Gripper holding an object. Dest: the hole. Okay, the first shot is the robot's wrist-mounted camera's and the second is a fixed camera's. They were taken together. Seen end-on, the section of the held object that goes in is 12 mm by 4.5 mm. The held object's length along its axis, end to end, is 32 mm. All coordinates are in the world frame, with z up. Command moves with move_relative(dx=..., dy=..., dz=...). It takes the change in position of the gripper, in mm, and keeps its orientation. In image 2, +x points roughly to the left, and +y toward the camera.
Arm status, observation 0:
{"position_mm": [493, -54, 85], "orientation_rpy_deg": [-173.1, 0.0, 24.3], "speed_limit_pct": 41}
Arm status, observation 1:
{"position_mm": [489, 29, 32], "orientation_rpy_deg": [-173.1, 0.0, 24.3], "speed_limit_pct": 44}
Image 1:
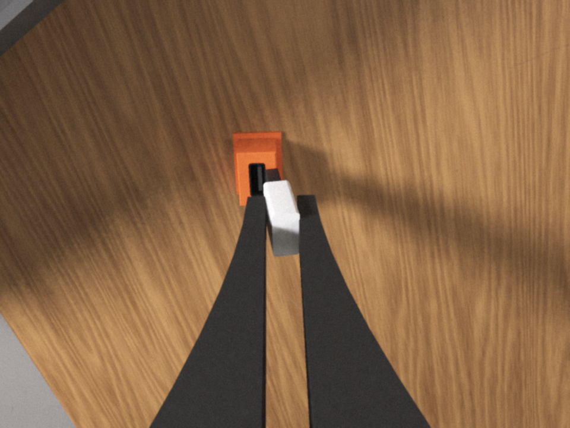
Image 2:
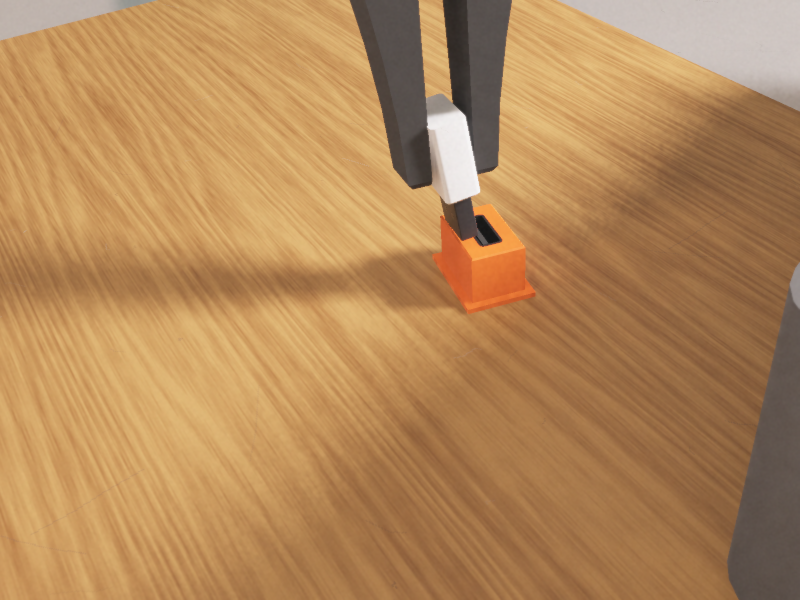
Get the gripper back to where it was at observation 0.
move_relative(dx=4, dy=-83, dz=53)
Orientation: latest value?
[-173.1, 0.0, 24.3]
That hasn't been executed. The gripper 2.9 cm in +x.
move_relative(dx=29, dy=0, dz=0)
